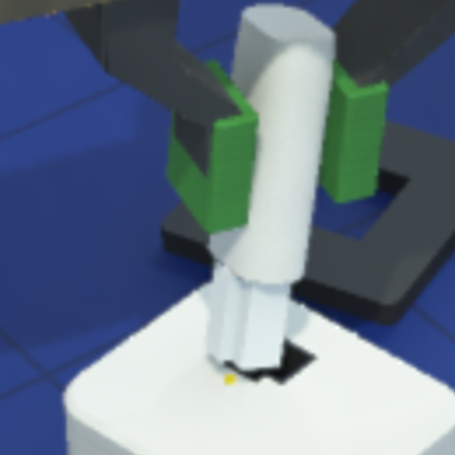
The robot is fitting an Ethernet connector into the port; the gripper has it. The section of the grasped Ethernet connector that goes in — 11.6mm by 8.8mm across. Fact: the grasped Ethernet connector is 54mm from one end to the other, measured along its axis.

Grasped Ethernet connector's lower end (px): [242, 352]
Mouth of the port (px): [267, 352]
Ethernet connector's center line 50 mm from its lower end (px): [285, 47]
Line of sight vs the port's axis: 49°
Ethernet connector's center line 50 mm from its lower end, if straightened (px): [236, 89]
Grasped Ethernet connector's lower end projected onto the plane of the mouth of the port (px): [243, 366]

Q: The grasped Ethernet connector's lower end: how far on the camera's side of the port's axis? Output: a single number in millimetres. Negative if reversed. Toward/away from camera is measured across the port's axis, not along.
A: 3

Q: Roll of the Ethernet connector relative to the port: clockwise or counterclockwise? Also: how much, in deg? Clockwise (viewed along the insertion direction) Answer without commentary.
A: Clockwise, 22°

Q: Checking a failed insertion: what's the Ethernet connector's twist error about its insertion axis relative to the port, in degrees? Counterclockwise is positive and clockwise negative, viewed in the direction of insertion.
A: -22°

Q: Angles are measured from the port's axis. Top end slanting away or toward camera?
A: away

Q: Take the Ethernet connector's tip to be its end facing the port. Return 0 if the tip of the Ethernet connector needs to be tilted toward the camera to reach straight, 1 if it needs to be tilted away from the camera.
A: 1

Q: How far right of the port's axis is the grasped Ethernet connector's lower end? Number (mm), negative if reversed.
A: -4
